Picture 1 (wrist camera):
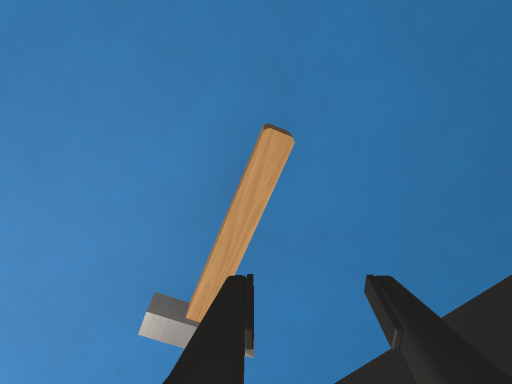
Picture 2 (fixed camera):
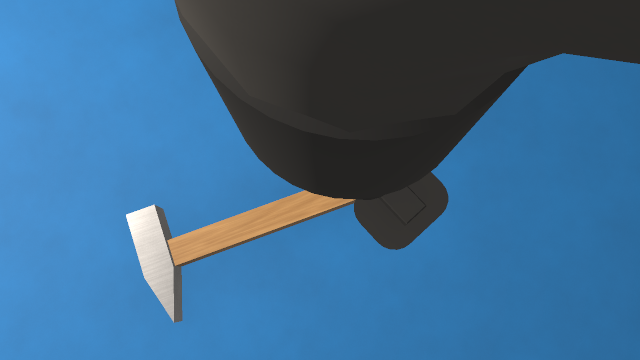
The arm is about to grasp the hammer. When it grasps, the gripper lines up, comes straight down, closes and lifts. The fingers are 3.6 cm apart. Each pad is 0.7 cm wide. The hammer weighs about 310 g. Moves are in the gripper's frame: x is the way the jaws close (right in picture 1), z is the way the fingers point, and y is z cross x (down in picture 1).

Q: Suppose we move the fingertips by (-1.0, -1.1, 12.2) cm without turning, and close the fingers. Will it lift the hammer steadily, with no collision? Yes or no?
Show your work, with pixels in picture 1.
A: Open fingertips: (238, 154) and (294, 154)
Their height above the table: 0.7 cm
Way in: clear.
The fingers overlap it by 1.0 cm from their tips.
Width at the pads: 2.3 cm
Once gripped, the pads press on it about 20° from head-on.
Weight: about 310 g
Center of mass: (195, 317), 13.9 cm horizontally from the middle of where it's gripped
That's more twist than the pads can resist.
Answer: No

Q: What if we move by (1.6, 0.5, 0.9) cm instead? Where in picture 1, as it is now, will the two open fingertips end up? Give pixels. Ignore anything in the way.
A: (300, 278) and (401, 278)

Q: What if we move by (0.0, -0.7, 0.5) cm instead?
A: (253, 254) and (362, 255)

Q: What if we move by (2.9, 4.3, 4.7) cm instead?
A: (310, 298) and (382, 298)

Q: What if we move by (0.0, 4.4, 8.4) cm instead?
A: (253, 258) and (313, 259)
